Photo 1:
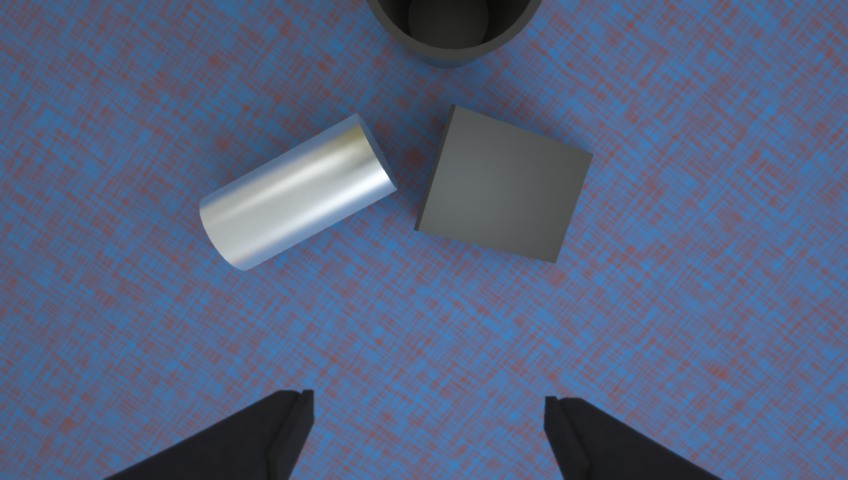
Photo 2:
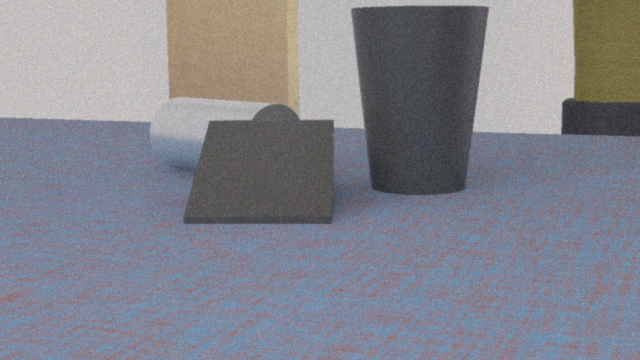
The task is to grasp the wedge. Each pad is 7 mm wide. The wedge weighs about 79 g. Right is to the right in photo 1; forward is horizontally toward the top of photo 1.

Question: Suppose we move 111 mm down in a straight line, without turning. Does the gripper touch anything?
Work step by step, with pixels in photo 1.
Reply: Path of the gripper's tip: [428, 408] to [431, 282]
Height above the table: 180 mm to 69 mm
Nothing is in the way.
Answer: No
